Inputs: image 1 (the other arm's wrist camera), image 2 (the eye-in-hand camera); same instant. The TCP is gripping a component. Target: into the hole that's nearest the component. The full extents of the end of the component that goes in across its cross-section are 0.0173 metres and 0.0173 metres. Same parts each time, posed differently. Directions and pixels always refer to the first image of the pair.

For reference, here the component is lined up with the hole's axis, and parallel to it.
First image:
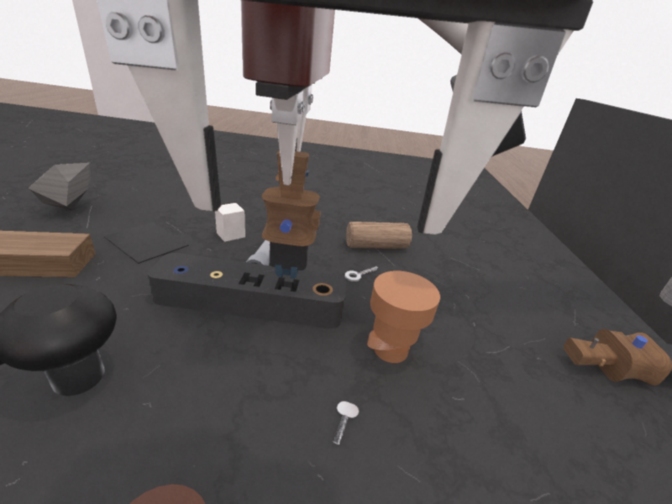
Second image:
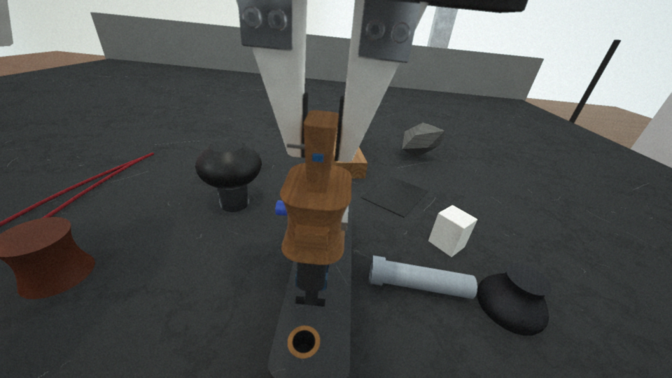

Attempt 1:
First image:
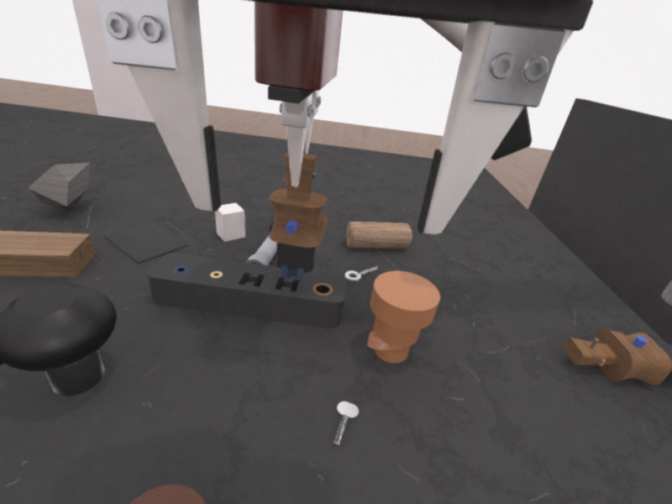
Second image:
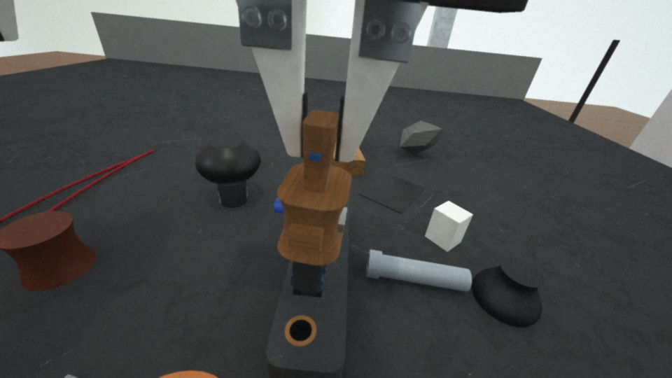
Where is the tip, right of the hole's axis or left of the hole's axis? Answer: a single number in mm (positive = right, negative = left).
5.6

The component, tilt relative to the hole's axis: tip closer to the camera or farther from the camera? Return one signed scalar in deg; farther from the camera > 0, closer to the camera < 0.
-1

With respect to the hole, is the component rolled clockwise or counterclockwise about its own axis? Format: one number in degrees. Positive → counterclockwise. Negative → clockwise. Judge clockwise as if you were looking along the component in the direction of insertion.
-5
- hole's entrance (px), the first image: [287, 284]
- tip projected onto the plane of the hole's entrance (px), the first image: [294, 284]
